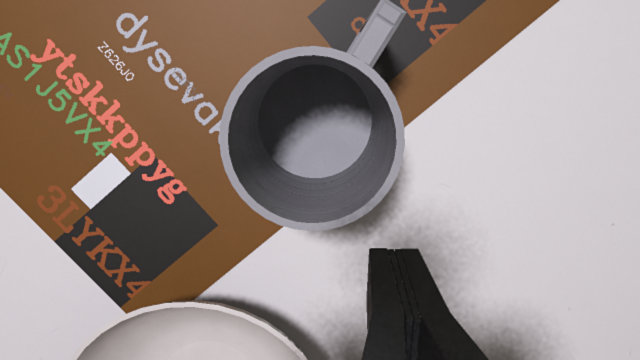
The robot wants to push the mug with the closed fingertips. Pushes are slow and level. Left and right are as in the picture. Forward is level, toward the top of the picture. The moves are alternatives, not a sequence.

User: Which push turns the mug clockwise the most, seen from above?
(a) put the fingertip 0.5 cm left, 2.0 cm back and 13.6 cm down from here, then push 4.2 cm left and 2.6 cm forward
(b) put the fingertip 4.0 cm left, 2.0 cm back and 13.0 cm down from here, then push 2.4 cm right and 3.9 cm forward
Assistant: (a)

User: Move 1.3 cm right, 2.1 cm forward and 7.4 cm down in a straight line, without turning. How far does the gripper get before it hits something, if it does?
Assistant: About 6.5 cm
